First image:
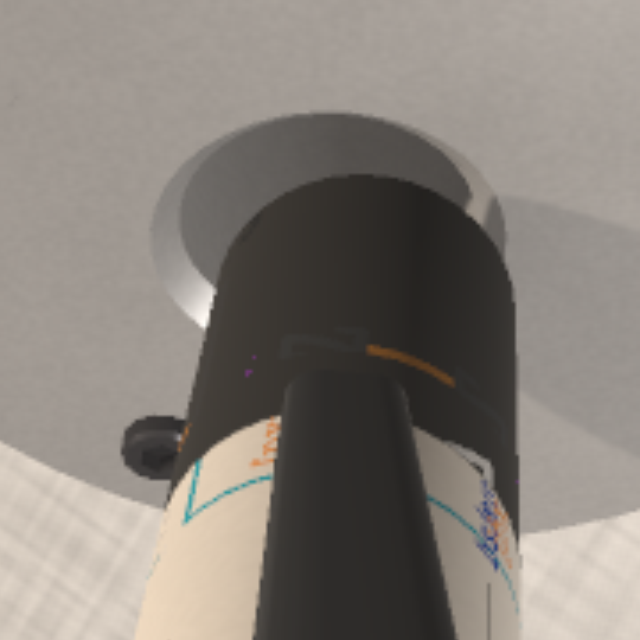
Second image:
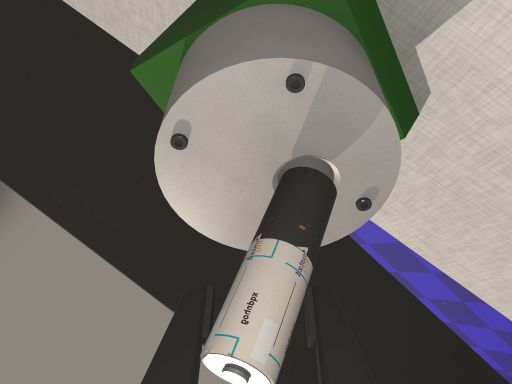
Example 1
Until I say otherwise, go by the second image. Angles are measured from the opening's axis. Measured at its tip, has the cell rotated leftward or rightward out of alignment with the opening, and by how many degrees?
Rightward, 20°
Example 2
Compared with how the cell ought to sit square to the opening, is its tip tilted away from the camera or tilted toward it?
Toward it
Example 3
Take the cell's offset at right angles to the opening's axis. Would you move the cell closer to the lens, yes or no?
No
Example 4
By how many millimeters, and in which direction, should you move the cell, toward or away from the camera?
2.5 mm away from the camera
